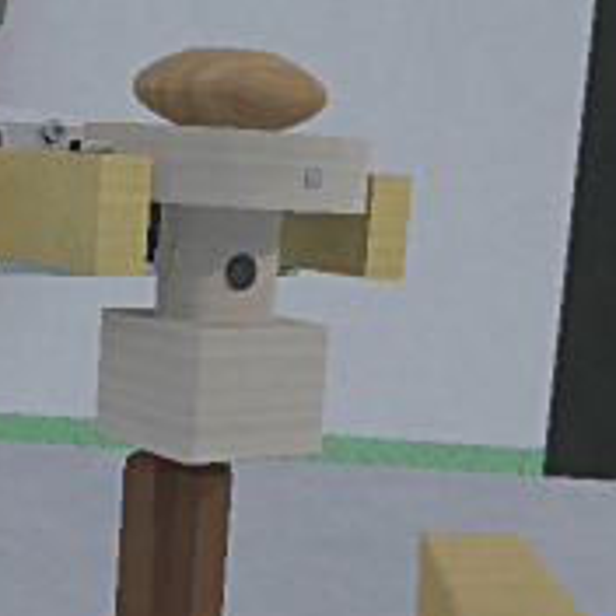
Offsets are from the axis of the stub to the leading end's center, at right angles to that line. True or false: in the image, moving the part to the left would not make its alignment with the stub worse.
True
